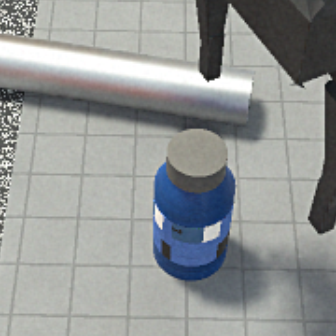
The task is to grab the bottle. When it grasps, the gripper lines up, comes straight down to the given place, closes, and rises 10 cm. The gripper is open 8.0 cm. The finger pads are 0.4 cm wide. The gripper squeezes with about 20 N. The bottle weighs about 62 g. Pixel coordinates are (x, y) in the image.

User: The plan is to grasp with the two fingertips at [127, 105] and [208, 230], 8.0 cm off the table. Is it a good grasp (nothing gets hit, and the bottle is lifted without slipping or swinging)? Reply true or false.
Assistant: false
